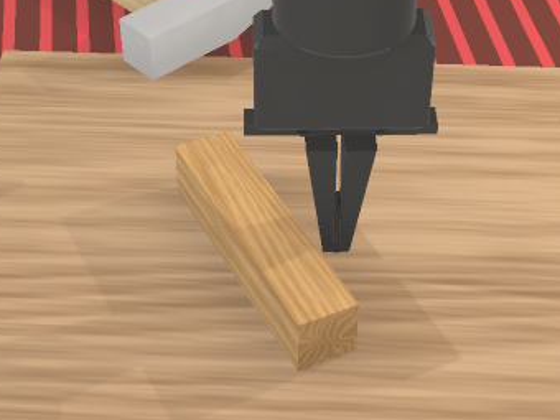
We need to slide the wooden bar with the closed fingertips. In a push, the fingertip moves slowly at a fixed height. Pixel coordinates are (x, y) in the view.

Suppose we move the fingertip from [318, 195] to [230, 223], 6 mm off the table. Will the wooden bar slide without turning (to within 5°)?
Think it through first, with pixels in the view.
In the view, it goes mostly left.
The center of mass is at [260, 242]. Projected to the push's height, it's at [261, 256].
The push's line passes above the center of mass.
Pushing left, above the center of mass, turns it counterclockwise.
Answer: No.
